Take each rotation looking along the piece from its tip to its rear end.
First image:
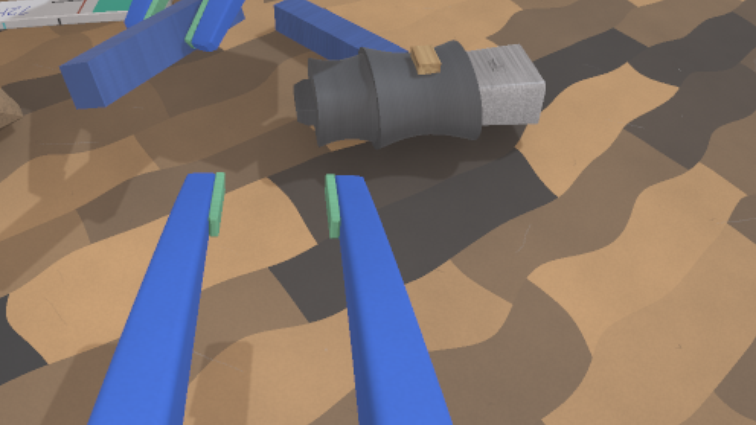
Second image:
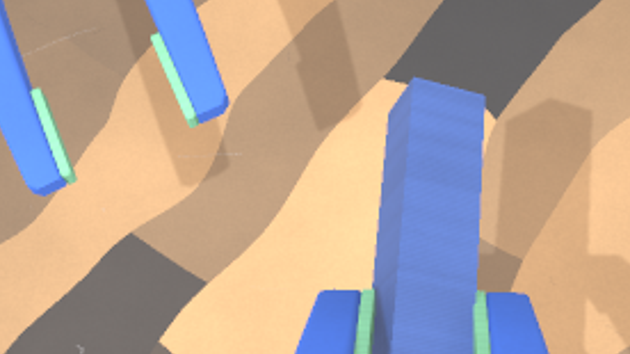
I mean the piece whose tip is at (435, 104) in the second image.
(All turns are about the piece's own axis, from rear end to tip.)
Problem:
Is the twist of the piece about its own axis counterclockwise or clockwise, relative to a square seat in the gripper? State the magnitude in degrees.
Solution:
counterclockwise, 20 deg
